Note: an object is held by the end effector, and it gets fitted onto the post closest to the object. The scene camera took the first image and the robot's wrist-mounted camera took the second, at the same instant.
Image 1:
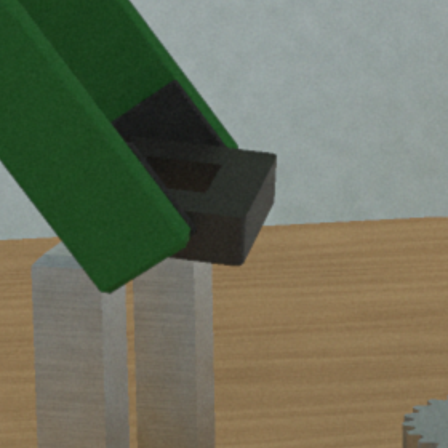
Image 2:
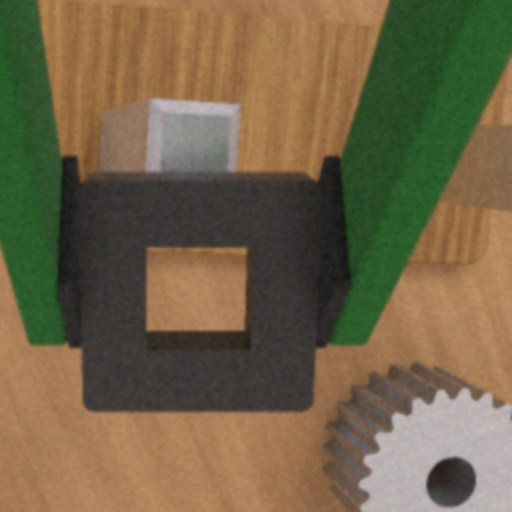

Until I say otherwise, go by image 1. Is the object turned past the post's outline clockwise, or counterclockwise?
counterclockwise
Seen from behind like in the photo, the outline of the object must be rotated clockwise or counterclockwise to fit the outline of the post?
clockwise
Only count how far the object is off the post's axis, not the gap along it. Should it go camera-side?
No.
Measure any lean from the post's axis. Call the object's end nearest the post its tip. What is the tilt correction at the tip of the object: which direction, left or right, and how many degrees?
Right, 3°
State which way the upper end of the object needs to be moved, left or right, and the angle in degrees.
Left, 3 degrees
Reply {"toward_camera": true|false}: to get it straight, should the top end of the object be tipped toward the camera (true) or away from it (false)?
{"toward_camera": false}
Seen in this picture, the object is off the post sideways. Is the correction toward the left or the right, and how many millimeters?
Toward the left, 15.1 mm
